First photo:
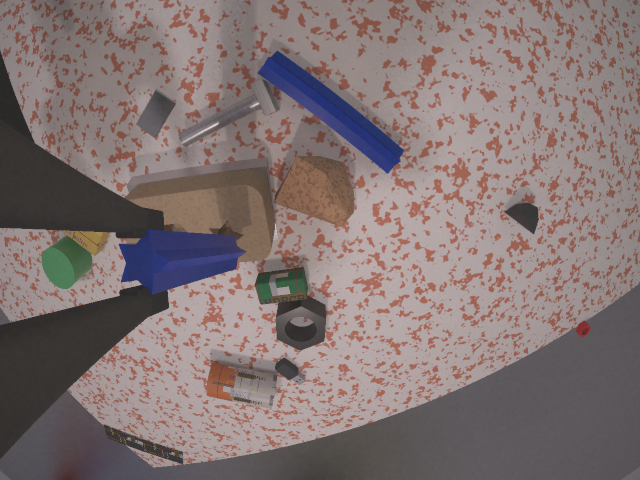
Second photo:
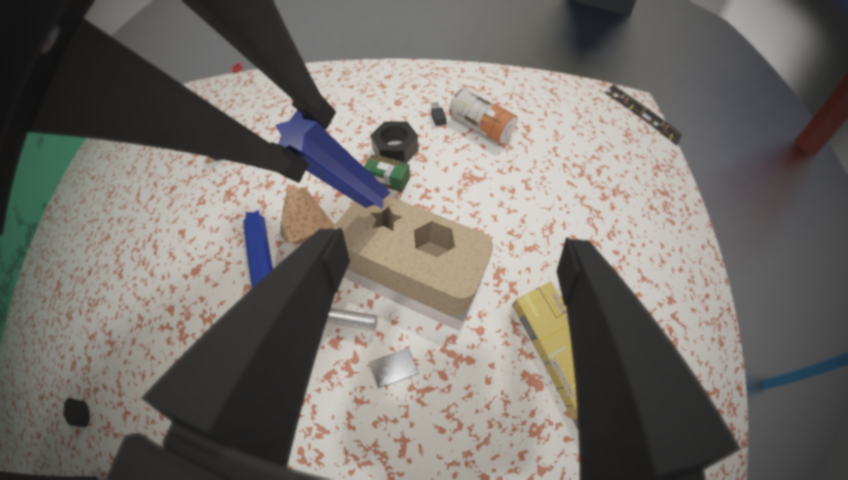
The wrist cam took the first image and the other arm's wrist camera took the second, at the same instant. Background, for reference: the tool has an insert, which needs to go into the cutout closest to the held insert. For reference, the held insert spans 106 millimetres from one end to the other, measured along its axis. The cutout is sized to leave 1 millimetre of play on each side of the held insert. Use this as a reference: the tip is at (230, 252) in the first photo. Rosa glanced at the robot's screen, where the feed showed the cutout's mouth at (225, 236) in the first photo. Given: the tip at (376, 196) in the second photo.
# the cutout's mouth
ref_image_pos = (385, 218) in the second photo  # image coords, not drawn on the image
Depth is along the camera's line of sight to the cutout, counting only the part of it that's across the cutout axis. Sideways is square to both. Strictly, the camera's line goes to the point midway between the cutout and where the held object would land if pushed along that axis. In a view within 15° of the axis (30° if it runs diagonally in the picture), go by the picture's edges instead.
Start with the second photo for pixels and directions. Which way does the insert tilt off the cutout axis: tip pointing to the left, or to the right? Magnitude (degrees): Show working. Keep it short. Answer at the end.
Tip at (376, 196)
50 mm back along its center line: (347, 173)
If it were straight, that would be at (373, 135)
The difference has a component of 26.1 px to the left
At about 1.81 px/mm, that's 26.1 / 1.81 = 14.4 mm
Its rear end leans asin(14.4 / 50) = 17° that way, so its tip points to the right
=> 17 deg right
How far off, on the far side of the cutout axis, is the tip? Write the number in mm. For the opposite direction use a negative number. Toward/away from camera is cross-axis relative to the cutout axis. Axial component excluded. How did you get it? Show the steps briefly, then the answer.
The second photo: tip at (376, 196), cutout at (385, 218)
The first photo: tip at (230, 252), cutout at (225, 236)
Let g be the gap along the axis, d the offset away from the second photo's camera, and s the offset to the right in the second photo
s ≈ -5.9 mm
In the second photo it looks 15.0 mm out along the axis: 0.65 g + 0.76 d + 0.01 s = 15.0
In the first photo it looks 6.0 mm across the axis (right is positive): 0.89 d - 0.46 s = 6.0
Solving: g = 18.9 mm, d = 3.7 mm
=> 3.7
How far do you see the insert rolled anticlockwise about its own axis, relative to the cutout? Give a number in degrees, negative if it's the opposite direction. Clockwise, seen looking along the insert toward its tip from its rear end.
-2
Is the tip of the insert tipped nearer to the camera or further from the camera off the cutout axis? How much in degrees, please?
29 deg further
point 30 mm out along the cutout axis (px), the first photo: (215, 264)
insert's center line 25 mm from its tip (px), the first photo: (217, 253)
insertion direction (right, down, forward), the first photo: [-0.02, -0.54, 0.84]
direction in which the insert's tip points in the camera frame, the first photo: [0.02, 0.01, 1.00]
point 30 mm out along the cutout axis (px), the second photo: (384, 188)
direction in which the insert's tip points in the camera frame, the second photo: [0.17, 0.12, 0.98]
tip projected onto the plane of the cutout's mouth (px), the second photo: (377, 214)
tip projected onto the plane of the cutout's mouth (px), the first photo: (235, 236)
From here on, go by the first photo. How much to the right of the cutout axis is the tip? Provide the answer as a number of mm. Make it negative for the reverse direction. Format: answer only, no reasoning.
6.1
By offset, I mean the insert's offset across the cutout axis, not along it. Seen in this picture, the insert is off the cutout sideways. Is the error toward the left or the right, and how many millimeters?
Toward the right, 6.1 mm
